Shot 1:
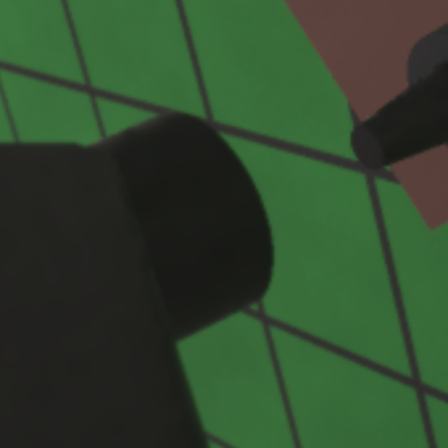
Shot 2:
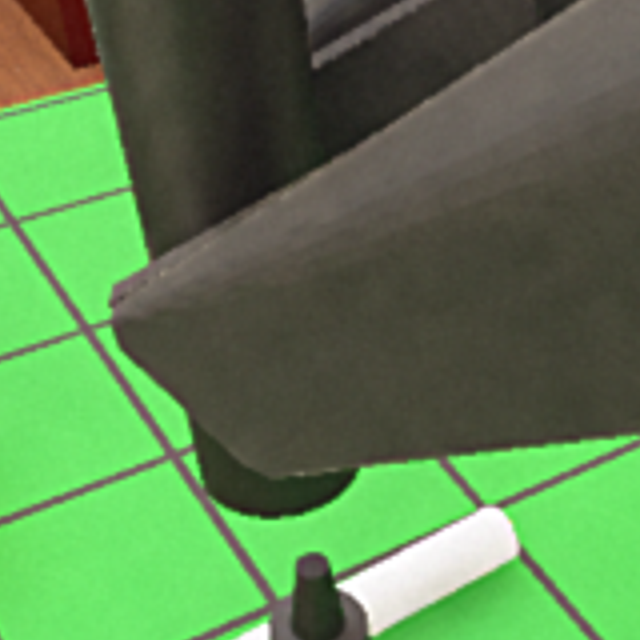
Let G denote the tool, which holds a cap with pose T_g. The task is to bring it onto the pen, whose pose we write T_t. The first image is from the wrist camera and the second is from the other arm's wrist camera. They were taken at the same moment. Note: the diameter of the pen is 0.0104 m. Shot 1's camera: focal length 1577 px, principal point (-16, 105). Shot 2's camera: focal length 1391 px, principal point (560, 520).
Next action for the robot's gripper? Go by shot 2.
Swing the cap's back end 3° right and 3° to the near side, pivoting on its leading end. Shift the cap 2 mm right and 1 mm to the near side. Then guide it straight on.
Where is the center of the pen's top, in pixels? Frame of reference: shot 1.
(366, 149)
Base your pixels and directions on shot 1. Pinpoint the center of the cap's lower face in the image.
(209, 207)
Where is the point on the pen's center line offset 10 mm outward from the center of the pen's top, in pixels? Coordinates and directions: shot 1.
(250, 215)
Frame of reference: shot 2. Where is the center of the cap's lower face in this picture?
(282, 465)
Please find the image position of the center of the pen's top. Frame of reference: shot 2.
(312, 564)
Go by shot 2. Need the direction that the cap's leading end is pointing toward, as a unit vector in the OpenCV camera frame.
[-0.01, 0.71, 0.71]
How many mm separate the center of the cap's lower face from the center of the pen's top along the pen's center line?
12 mm
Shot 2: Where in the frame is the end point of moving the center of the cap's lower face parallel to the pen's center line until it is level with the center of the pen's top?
(293, 560)
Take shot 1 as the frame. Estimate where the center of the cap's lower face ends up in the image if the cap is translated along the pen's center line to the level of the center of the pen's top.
(350, 128)
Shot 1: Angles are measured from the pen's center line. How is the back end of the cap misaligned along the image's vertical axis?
Tilted up
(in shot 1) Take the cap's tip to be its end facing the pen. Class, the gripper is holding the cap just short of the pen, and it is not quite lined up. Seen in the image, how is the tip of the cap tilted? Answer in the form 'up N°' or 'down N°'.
down 4°
